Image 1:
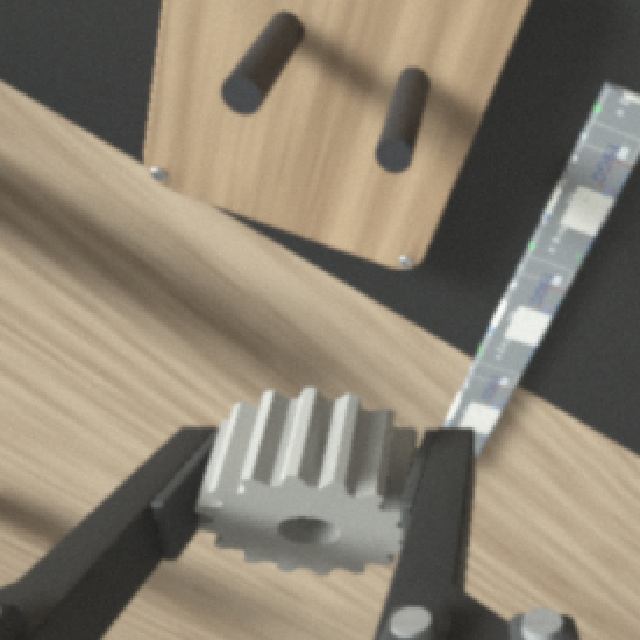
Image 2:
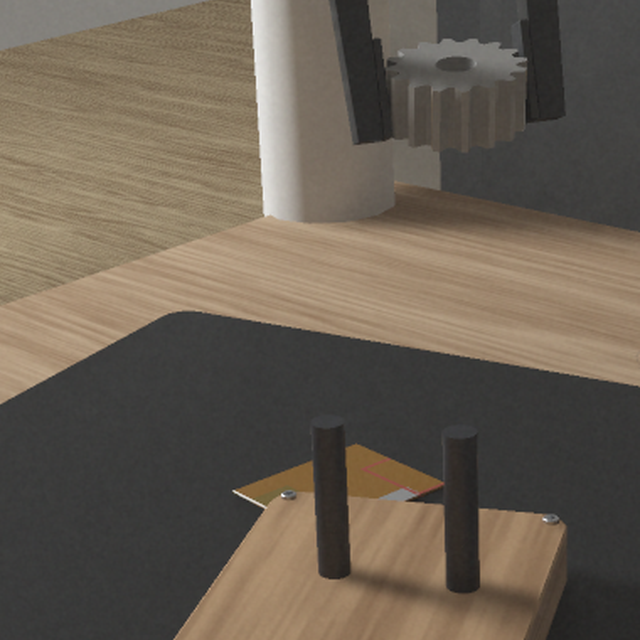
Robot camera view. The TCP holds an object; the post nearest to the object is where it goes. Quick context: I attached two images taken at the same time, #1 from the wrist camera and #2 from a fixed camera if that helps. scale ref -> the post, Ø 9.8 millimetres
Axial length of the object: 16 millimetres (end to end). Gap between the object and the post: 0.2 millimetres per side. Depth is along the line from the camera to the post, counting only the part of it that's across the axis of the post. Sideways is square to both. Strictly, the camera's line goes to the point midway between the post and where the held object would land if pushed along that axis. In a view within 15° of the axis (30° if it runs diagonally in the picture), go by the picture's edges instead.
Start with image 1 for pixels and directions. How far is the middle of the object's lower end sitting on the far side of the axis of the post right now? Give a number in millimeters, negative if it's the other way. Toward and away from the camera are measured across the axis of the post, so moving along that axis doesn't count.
10.9
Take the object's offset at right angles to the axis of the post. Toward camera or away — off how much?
10.9 mm away from the camera.
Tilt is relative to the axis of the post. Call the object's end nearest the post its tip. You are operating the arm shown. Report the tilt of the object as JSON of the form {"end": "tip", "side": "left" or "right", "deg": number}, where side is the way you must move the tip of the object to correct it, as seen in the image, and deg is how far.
{"end": "tip", "side": "right", "deg": 3}
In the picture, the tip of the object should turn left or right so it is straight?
right
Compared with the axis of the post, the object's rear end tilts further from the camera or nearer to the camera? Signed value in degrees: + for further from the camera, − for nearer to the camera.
9
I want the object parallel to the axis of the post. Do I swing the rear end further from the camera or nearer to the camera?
nearer
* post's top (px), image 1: x=393, y=156
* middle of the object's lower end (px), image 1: x=325, y=448
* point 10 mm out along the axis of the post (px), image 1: x=388, y=174
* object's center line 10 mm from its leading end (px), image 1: x=315, y=497
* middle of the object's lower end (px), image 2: x=455, y=123
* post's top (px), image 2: x=459, y=431
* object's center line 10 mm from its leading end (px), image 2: x=455, y=87
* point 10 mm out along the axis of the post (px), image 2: x=459, y=399
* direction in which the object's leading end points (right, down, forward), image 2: [0.09, 0.85, 0.51]
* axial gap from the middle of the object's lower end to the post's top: 92.2 mm
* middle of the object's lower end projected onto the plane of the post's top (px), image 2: x=461, y=447
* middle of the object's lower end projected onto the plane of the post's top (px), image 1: x=391, y=193
